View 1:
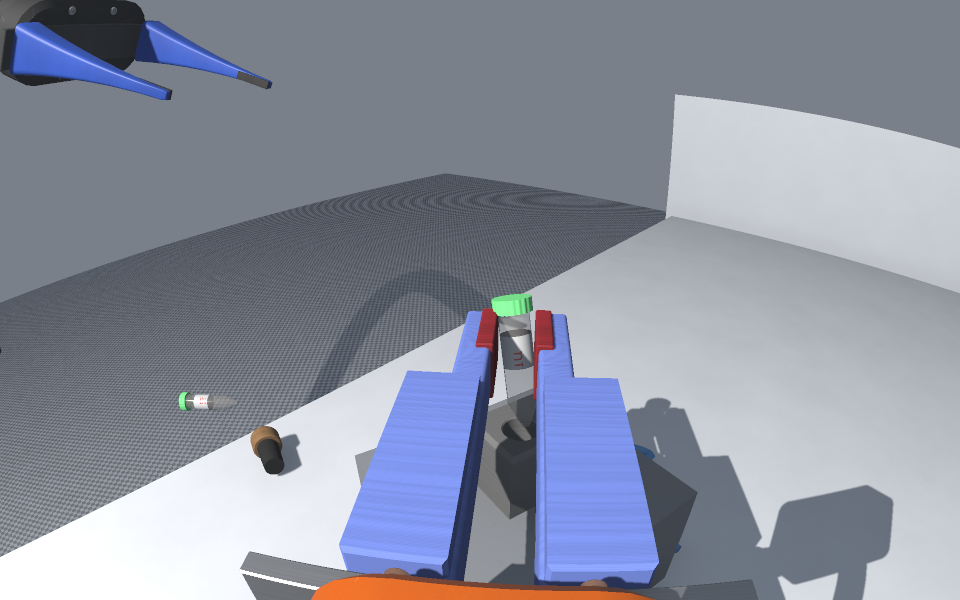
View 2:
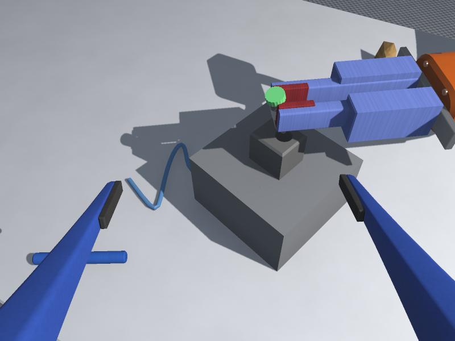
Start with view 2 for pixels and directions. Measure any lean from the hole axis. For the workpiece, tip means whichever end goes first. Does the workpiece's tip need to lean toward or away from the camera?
It needs to lean toward the camera.
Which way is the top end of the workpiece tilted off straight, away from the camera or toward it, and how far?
Toward the camera, 12 degrees
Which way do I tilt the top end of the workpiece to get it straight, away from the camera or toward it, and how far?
Away from the camera, 12 degrees
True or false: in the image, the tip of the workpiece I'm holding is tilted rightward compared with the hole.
True
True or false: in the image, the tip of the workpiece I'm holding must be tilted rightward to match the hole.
False
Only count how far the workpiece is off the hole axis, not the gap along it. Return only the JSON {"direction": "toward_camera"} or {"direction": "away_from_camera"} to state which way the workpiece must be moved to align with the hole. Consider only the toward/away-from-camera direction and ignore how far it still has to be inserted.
{"direction": "toward_camera"}
